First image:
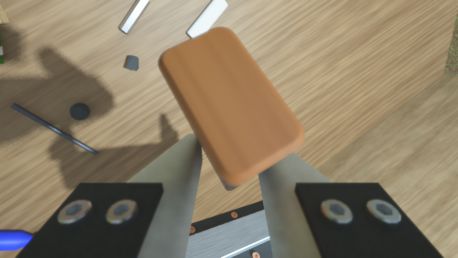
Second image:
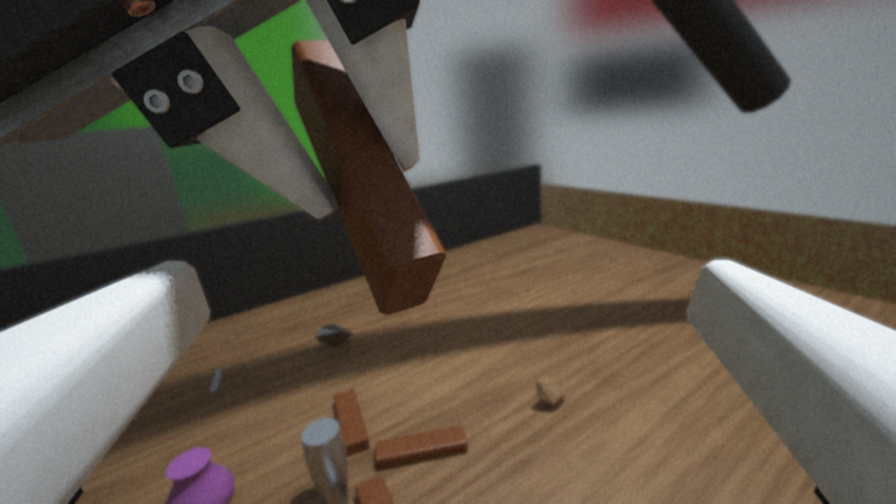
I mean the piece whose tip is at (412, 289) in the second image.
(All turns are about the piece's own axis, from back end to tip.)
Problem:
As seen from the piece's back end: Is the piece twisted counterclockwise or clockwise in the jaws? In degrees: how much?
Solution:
31° counterclockwise

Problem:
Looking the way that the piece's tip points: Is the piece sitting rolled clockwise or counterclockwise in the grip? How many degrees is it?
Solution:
31° counterclockwise

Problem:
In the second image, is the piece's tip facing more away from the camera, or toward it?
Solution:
toward

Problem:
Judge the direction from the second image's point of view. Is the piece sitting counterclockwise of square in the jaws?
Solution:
no
